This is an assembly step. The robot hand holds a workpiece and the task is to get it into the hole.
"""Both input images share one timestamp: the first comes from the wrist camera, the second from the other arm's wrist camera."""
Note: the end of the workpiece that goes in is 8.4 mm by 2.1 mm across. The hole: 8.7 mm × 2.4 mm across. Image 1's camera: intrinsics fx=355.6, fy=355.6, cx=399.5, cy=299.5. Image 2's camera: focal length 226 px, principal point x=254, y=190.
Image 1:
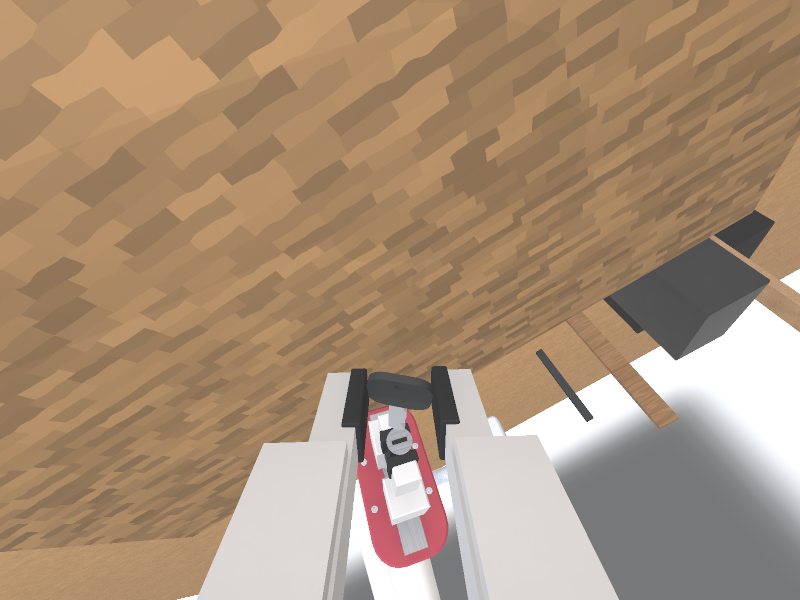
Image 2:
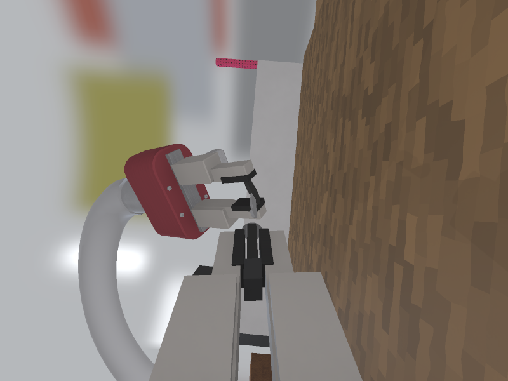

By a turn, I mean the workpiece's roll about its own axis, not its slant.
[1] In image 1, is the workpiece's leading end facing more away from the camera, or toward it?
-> Away

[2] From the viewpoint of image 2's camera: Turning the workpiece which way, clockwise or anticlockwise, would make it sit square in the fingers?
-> Clockwise
